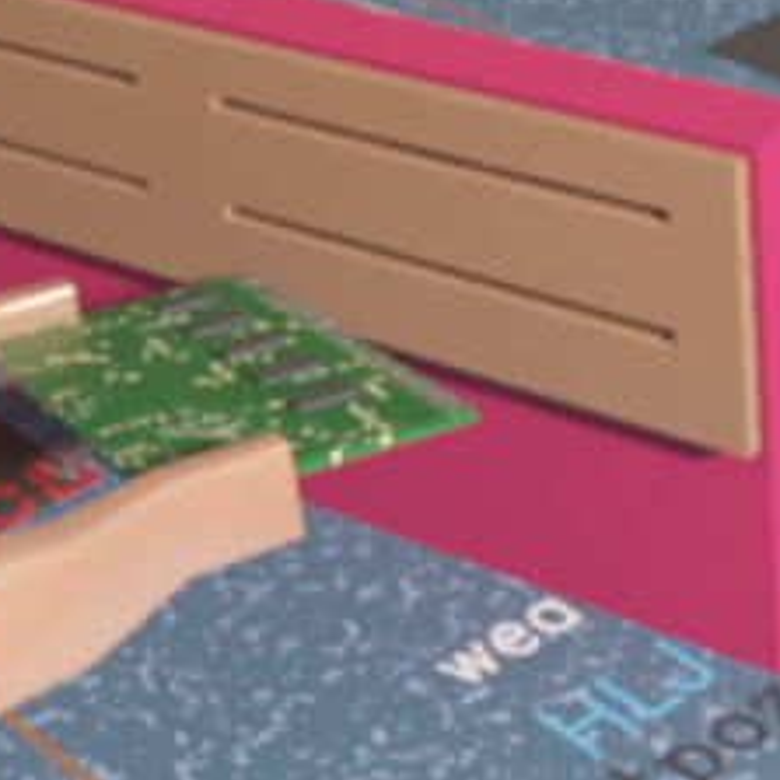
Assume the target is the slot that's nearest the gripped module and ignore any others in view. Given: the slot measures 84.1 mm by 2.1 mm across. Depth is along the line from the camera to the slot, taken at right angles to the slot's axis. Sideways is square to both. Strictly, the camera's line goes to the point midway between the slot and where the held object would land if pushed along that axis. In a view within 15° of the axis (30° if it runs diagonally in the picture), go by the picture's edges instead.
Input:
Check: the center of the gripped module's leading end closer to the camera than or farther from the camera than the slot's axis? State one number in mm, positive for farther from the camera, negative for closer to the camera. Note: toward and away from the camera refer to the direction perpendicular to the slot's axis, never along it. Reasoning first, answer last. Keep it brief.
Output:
Leading end at (351, 338), slot at (435, 271)
Gap along the axis ≈ 23.4 mm
Pushed straight in, it lands at (435, 271)
Its miss has a component of 0.0 px closer to the camera
Scale that way ≈ 4.43 px/mm
Offset = 0.0 / 4.43 = 0.0 mm
So: 0.0
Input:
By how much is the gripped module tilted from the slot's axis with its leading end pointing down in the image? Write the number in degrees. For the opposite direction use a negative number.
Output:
+20
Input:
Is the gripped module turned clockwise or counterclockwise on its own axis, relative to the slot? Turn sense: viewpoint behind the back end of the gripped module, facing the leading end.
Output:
Counterclockwise
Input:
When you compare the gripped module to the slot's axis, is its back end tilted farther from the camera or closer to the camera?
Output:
Farther
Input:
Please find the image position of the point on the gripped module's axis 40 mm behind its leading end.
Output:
(111, 408)
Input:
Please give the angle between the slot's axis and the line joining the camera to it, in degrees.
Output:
45°
